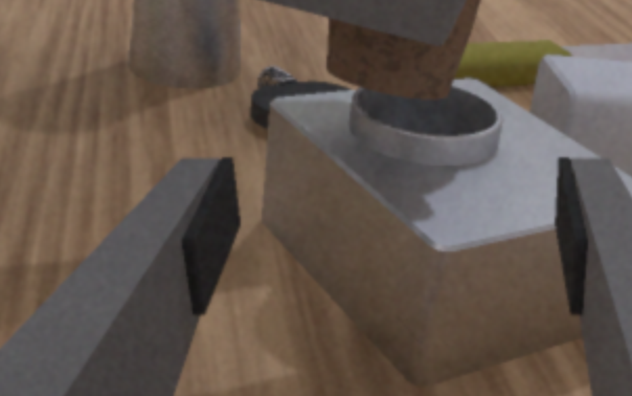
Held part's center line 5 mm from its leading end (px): (392, 58)
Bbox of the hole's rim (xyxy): [358, 79, 497, 135]
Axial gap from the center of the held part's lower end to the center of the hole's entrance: 5 mm
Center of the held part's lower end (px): (387, 80)
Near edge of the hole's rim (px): (425, 133)
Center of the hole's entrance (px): (428, 105)
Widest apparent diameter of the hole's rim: 141 px
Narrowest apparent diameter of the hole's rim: 52 px
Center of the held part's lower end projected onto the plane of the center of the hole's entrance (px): (384, 102)
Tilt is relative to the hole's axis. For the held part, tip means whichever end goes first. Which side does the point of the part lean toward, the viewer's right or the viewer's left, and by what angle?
The viewer's left, 3.8°
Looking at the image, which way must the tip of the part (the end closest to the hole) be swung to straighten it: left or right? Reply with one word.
right
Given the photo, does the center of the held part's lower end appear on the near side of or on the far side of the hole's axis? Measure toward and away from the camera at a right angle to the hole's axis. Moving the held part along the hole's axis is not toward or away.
Near side
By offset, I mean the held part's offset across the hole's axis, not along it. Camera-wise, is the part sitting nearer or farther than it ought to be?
nearer
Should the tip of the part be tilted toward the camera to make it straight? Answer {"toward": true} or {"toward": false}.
{"toward": false}
